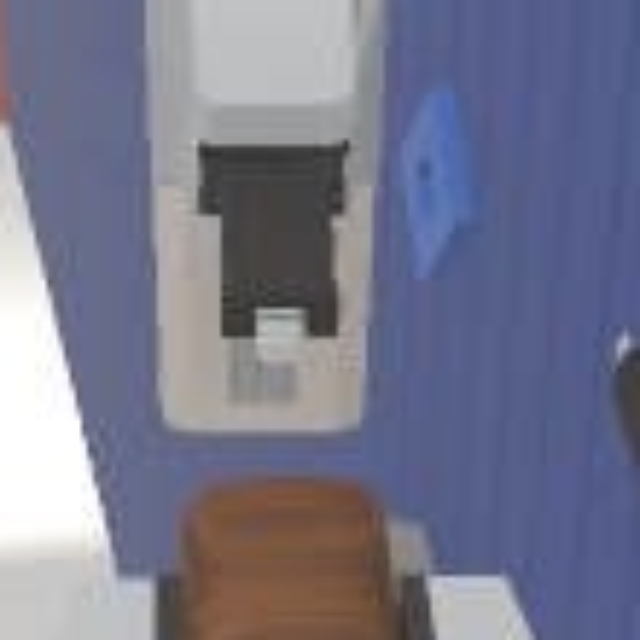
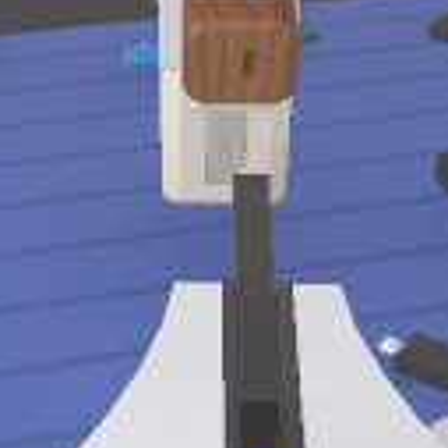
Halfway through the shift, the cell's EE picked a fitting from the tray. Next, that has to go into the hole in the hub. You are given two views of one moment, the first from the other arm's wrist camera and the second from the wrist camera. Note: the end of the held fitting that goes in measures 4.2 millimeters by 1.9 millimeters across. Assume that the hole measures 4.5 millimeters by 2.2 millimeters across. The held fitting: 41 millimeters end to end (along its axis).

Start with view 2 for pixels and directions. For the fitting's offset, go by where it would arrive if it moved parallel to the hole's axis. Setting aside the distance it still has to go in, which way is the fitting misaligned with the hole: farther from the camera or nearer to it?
Farther
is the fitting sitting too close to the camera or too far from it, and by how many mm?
too far from the camera, 1.6 mm
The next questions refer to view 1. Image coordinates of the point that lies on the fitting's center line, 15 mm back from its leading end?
[277, 248]
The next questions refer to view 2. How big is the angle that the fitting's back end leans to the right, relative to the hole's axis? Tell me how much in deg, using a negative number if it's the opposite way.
0
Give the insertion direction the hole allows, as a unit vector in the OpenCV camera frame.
[0.01, -0.67, 0.74]
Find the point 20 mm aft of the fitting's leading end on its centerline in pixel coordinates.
[252, 288]
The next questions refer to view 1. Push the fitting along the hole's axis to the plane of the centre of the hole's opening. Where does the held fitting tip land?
[296, 560]
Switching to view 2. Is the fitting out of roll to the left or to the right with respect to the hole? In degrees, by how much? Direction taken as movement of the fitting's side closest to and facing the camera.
Can't tell exactly from this view: somewhere between 8° left and 21° right. A closer look or another angle would help.
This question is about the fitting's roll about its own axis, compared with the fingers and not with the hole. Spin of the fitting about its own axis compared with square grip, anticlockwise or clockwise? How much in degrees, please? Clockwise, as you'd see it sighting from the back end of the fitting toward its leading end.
Can't tell exactly from this view: probably between 15° clockwise and 14° anticlockwise. I'd look again from closer, or from another side.
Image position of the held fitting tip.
[248, 179]
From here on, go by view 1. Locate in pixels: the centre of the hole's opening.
[272, 571]
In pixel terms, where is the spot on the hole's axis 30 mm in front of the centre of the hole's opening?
[257, 324]
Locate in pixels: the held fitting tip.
[280, 353]
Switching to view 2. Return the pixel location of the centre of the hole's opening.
[251, 64]
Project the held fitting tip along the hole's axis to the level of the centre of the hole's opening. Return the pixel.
[244, 74]
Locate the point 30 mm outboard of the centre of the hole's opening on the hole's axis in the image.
[258, 195]
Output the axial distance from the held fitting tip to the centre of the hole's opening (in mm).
24.6
